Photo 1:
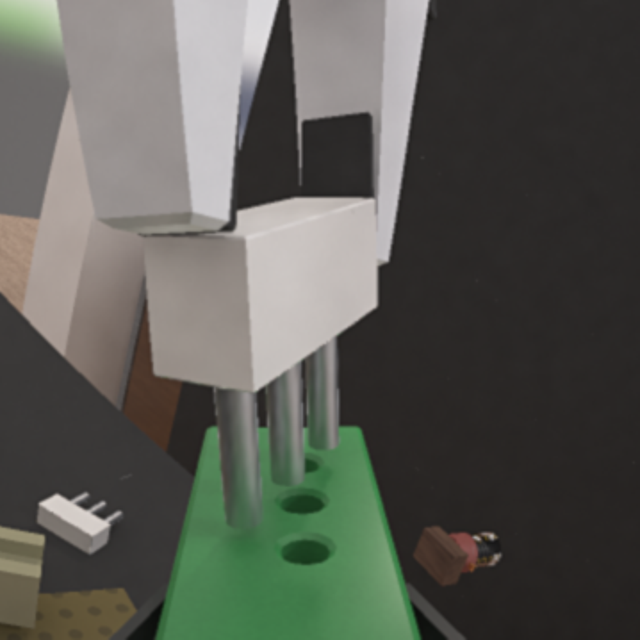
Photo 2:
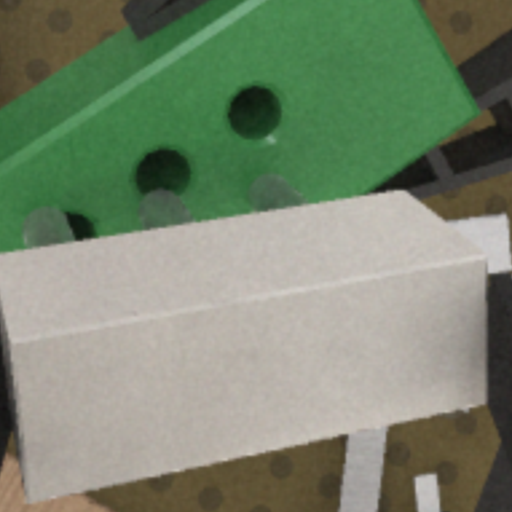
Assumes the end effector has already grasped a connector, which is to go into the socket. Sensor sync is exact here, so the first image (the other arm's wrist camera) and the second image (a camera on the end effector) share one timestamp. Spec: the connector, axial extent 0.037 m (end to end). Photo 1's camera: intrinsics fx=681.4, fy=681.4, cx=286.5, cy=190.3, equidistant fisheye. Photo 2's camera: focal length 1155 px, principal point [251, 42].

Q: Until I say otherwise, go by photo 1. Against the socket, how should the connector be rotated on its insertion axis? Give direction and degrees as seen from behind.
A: Anticlockwise 28°
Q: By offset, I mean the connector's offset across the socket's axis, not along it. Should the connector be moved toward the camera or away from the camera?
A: toward the camera
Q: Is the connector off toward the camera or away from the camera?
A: away from the camera
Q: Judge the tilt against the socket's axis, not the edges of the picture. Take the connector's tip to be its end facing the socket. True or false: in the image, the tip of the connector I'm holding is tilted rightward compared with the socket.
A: True
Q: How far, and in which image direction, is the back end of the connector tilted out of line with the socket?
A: 2° to the left
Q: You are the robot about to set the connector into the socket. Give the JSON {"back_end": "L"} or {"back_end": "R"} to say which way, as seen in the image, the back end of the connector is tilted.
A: {"back_end": "L"}
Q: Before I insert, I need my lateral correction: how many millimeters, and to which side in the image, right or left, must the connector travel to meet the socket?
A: 2 mm, right
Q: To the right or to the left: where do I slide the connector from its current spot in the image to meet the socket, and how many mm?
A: To the right, 2 mm
